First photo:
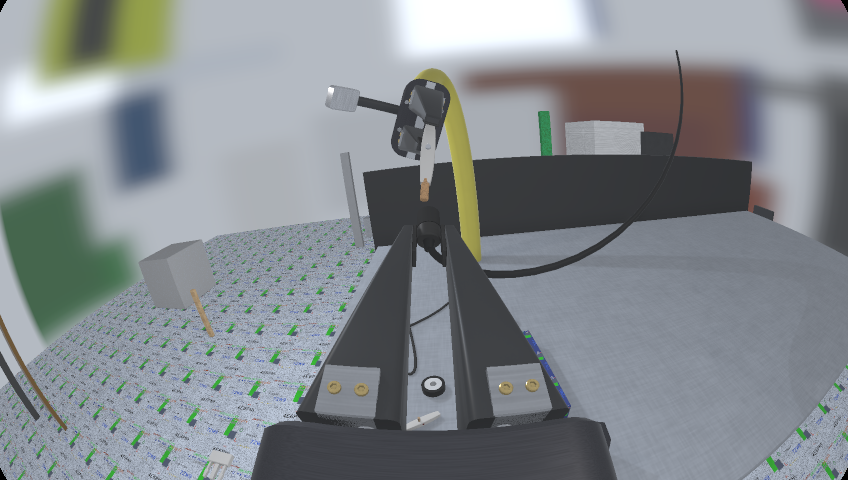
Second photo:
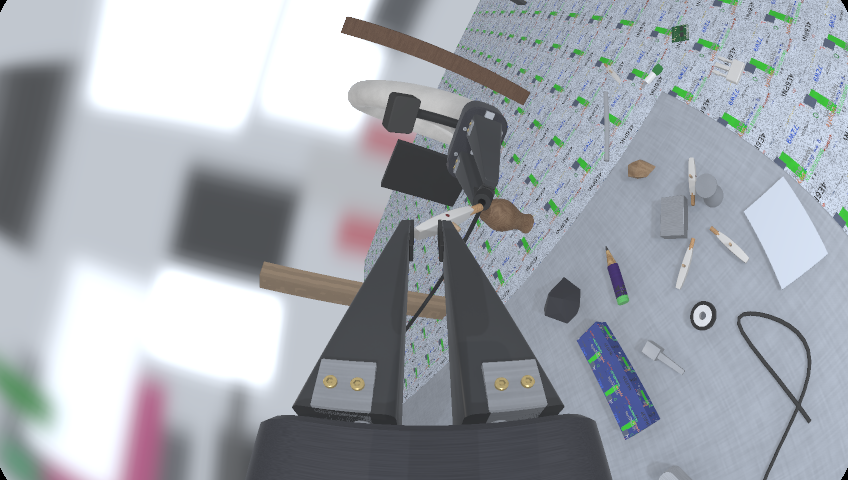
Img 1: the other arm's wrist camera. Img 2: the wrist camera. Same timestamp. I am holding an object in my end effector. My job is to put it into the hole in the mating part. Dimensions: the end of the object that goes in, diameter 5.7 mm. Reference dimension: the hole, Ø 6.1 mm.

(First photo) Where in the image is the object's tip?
(424, 200)

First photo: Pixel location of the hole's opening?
(428, 214)

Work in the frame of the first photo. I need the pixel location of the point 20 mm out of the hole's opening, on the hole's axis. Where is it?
(428, 194)

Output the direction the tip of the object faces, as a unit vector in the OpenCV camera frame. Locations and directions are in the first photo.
[-0.08, 0.95, -0.29]

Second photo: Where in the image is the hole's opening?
(481, 202)

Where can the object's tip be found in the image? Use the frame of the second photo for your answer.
(480, 207)

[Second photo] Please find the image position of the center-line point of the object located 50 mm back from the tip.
(432, 226)

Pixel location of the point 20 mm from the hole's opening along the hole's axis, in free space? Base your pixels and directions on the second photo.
(476, 213)

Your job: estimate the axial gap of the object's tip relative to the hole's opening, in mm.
14.6 mm

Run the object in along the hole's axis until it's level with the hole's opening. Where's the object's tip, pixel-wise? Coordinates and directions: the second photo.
(483, 199)

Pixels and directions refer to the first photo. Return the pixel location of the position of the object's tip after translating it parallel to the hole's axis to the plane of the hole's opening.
(424, 214)

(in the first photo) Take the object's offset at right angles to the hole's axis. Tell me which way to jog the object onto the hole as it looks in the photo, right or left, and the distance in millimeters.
Right, 2.8 millimeters

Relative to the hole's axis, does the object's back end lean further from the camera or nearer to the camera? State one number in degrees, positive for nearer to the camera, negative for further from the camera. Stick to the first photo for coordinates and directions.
25

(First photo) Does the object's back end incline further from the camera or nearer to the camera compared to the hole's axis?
Nearer
